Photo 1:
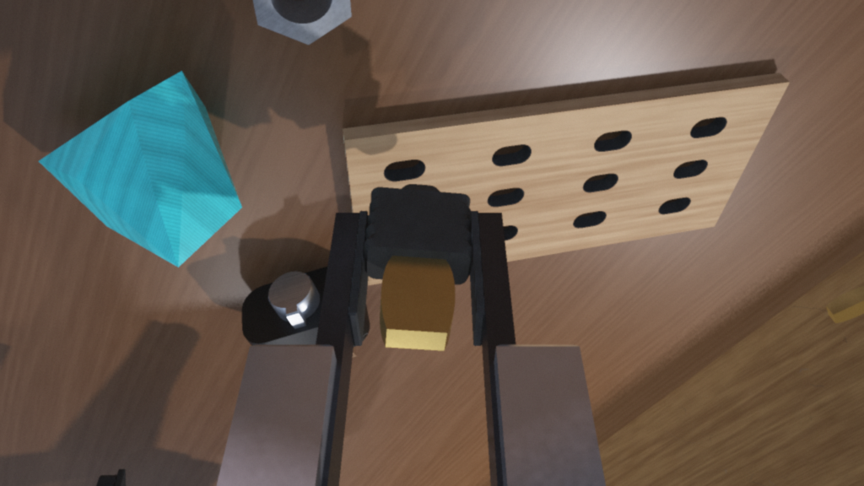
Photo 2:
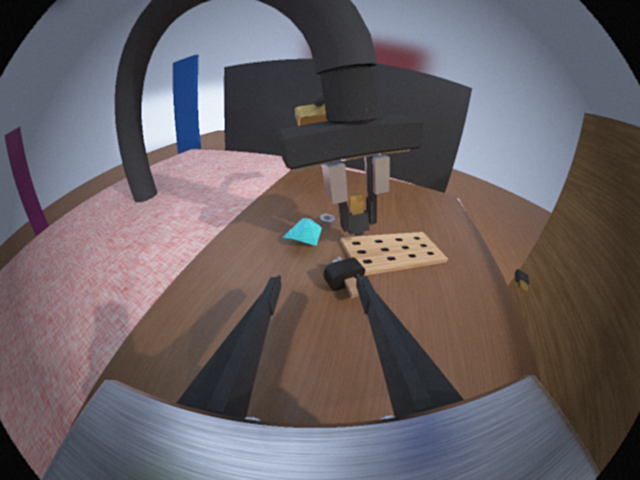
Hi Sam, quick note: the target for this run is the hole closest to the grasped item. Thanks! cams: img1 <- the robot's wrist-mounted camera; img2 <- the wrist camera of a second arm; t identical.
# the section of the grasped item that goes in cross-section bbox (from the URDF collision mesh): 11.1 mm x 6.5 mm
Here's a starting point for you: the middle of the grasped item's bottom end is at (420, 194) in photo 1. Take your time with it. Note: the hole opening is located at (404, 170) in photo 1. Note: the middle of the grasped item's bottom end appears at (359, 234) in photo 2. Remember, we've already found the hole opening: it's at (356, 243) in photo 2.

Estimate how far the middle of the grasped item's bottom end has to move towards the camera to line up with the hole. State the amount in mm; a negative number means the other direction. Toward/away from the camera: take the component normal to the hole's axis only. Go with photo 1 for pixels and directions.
-0.9
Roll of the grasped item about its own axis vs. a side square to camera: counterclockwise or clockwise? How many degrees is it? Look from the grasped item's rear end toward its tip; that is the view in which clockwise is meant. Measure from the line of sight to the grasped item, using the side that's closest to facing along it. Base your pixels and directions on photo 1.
Clockwise, 3°
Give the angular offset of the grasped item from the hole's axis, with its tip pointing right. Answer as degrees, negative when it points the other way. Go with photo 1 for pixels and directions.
+11
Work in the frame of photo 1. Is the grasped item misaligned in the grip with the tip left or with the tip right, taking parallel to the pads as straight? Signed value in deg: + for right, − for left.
0
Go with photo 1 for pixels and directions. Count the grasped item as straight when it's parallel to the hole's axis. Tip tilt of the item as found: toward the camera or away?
As found, the tip is tilted 11° away from the camera.
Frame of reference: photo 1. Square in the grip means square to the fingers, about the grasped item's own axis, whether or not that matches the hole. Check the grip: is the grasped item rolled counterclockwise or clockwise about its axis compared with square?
Clockwise
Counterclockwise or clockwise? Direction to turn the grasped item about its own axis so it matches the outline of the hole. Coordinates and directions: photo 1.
Counterclockwise
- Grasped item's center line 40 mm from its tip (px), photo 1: (417, 304)
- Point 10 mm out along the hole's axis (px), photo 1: (411, 195)
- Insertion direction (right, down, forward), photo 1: [-0.22, -0.72, 0.65]
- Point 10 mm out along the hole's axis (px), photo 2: (357, 236)
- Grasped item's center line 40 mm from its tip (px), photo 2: (356, 203)
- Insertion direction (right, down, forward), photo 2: [-0.08, 0.79, 0.61]
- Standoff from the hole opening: 11.4 mm
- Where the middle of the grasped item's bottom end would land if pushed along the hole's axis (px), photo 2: (357, 242)
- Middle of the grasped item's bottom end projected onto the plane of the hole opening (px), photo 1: (411, 166)
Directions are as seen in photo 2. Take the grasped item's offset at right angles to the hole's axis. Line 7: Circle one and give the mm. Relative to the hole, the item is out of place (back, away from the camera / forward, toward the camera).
Back, away from the camera, 2.2 mm
